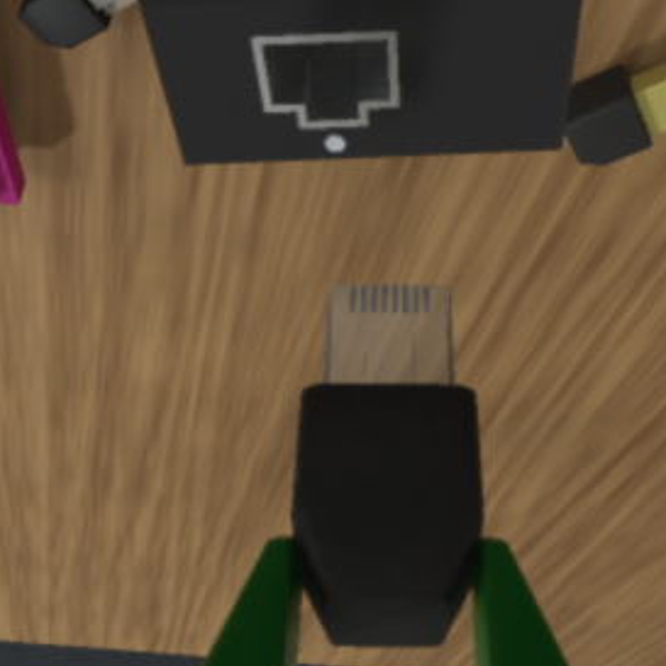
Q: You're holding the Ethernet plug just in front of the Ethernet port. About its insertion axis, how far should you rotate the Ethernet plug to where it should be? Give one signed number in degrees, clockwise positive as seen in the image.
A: -3°

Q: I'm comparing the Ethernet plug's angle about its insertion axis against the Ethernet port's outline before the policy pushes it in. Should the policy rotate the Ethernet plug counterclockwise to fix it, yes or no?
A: Yes.

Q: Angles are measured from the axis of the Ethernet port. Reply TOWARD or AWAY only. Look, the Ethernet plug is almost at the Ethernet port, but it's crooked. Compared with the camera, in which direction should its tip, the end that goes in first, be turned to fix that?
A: TOWARD

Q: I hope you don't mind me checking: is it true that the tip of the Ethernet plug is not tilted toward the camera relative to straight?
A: Yes

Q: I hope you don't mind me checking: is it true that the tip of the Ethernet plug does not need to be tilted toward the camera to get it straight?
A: No

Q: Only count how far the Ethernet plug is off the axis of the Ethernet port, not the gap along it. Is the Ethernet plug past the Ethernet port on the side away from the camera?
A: Yes

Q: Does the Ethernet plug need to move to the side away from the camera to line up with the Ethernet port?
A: No

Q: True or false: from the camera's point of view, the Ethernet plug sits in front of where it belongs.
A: False

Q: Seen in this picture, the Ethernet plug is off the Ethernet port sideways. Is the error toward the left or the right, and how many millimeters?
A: Toward the right, 6 mm
